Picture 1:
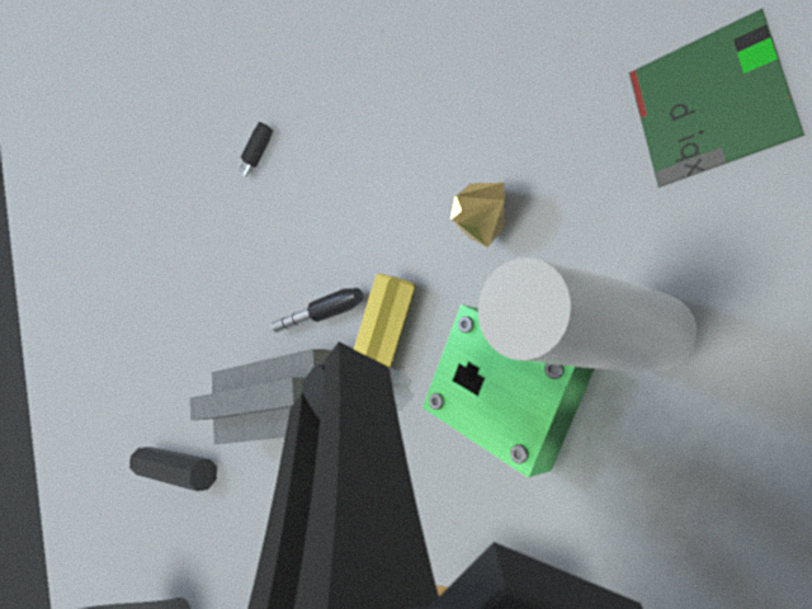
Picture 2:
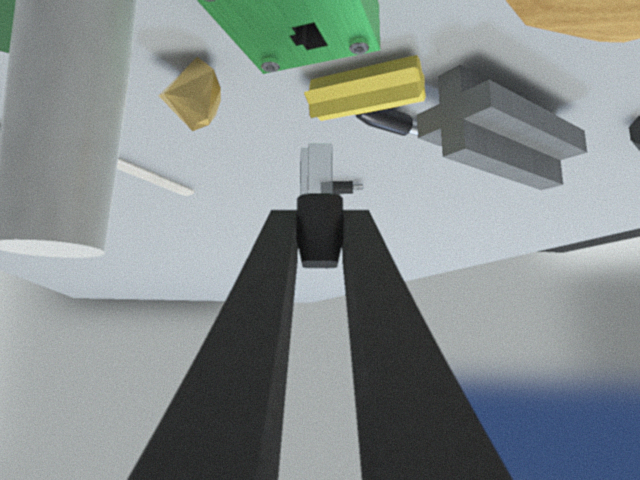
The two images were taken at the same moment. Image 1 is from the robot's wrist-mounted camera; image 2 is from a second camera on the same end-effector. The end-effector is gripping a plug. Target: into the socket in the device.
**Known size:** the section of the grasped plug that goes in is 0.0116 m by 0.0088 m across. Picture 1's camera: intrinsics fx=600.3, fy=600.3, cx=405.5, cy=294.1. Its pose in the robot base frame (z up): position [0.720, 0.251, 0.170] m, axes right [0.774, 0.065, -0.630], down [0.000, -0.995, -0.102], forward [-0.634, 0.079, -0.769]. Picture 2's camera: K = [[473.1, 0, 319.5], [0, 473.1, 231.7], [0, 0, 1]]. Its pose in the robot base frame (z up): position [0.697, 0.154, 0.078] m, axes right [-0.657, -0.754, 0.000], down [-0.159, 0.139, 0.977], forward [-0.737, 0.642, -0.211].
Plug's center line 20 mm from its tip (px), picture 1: x=352, y=391
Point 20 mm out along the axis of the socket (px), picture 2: x=310, y=97
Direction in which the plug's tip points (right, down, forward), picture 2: [0.00, -0.97, 0.22]
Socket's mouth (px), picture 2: x=310, y=36
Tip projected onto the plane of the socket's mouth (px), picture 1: x=464, y=387
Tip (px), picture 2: x=320, y=150
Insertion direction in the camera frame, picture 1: [0.63, 0.10, 0.77]
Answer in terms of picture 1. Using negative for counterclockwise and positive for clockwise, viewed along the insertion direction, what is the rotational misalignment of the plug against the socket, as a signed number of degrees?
+20°
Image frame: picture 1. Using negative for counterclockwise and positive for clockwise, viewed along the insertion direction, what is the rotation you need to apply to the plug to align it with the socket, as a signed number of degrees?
-20°
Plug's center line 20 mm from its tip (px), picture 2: x=320, y=219
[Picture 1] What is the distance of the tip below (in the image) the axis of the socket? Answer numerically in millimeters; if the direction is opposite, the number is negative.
2.7
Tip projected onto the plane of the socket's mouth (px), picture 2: x=320, y=35
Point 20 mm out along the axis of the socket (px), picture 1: x=434, y=379
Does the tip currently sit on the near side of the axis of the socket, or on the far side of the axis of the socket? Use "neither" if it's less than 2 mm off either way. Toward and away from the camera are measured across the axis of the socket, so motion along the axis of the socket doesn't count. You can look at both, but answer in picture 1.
neither
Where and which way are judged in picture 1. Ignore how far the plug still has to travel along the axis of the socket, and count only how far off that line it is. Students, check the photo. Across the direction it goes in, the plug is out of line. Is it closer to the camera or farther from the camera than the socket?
Farther
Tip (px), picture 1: x=397, y=389
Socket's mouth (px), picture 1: x=468, y=379
